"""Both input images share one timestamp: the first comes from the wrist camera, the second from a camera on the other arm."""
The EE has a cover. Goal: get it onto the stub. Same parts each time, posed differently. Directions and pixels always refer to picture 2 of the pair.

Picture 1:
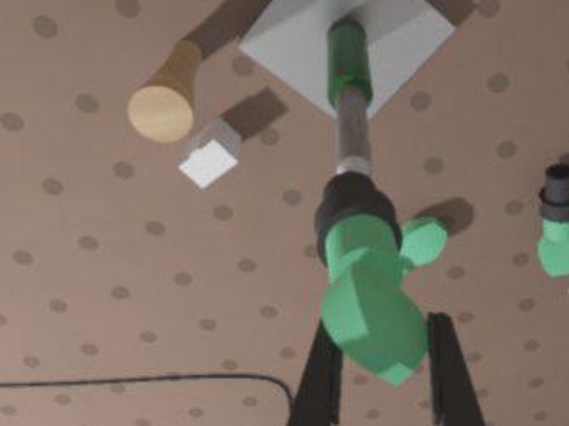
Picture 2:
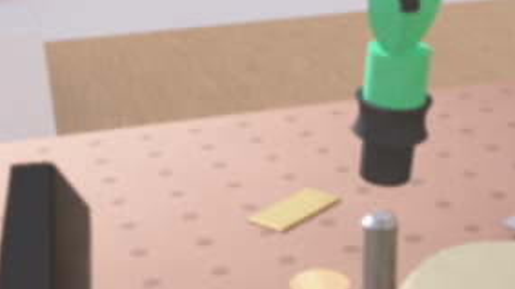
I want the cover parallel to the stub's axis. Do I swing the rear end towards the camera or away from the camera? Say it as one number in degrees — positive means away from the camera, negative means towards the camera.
+3.8

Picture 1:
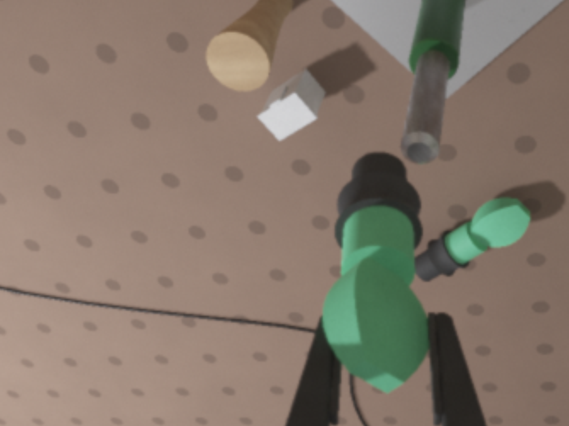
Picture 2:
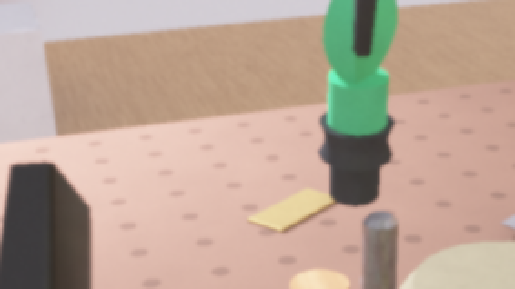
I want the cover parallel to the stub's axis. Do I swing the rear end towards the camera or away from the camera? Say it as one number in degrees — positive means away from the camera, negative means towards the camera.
+7.3
